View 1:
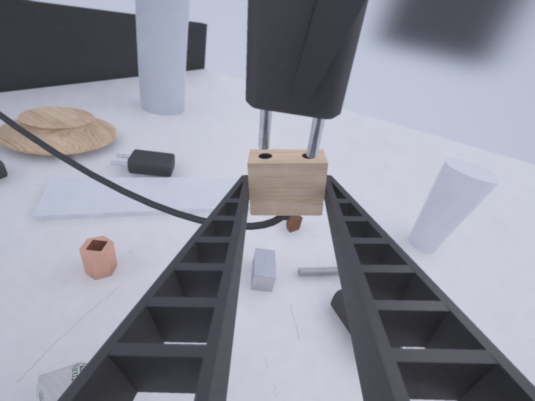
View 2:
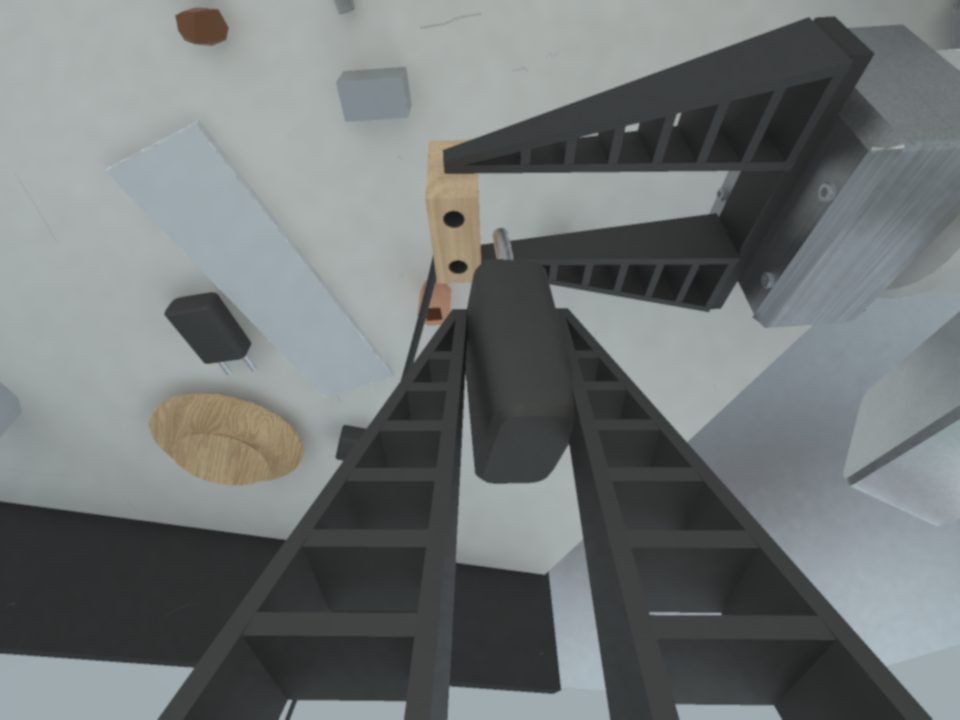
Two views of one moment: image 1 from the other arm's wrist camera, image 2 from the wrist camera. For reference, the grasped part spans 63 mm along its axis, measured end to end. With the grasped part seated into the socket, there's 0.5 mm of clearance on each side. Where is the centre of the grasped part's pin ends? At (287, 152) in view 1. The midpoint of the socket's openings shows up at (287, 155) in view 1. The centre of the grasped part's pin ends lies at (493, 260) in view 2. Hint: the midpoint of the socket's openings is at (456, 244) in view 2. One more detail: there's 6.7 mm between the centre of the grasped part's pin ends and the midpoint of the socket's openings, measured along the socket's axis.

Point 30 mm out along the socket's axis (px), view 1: (288, 82)
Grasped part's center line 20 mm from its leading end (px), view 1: (294, 100)
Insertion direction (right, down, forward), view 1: [0.02, 0.83, 0.56]
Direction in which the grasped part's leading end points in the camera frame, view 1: [-0.07, 0.78, 0.62]
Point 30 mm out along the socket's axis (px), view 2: (455, 324)
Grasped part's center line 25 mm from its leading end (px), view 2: (504, 322)
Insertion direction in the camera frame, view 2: [-0.02, -0.83, 0.55]
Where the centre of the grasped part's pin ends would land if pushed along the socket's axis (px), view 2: (493, 244)
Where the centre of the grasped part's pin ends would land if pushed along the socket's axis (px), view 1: (287, 167)

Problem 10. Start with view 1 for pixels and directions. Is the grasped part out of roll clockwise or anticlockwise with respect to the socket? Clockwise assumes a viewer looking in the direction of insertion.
Clockwise

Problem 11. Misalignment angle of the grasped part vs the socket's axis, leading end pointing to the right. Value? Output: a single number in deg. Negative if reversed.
-5

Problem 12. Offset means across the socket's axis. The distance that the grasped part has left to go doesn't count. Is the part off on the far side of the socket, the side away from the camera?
No

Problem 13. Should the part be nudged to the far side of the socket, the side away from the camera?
Yes

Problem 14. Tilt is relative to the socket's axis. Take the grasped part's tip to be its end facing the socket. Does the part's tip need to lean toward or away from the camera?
It needs to lean toward the camera.

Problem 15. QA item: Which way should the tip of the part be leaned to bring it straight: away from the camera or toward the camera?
The tip should be leaned 4° toward the camera.

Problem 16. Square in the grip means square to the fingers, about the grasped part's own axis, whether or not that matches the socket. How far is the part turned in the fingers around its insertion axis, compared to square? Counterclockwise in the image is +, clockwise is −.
-11°
